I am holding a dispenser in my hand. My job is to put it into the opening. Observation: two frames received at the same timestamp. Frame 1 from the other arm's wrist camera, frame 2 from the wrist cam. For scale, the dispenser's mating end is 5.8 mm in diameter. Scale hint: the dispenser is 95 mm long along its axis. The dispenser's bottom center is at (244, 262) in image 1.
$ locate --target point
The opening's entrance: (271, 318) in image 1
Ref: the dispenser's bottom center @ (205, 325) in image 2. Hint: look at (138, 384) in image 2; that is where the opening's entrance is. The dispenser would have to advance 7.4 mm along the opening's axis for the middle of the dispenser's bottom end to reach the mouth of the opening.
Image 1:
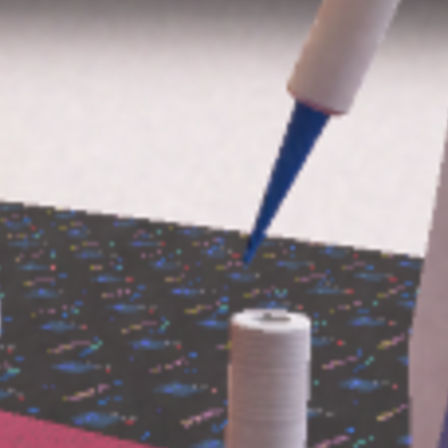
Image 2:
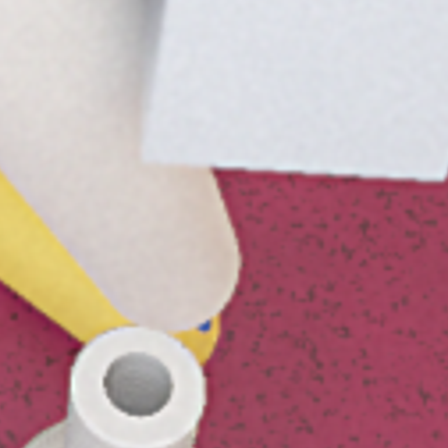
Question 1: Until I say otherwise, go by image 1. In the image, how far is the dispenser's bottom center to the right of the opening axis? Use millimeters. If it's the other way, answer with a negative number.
-4
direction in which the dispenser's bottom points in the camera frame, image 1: [-0.39, 0.86, 0.33]
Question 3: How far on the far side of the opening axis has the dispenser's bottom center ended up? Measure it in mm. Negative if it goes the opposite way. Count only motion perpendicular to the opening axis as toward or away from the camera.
4
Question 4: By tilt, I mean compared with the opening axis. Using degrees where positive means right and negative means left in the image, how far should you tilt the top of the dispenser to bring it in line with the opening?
-21°
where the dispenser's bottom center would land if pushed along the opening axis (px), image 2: (195, 364)
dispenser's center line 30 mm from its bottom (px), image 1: (327, 76)
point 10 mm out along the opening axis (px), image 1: (273, 250)
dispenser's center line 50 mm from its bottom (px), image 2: (118, 173)
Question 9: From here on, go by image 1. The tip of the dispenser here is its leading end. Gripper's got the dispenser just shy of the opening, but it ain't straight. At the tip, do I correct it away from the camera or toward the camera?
Toward
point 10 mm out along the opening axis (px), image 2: (148, 331)
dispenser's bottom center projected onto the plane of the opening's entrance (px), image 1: (243, 312)
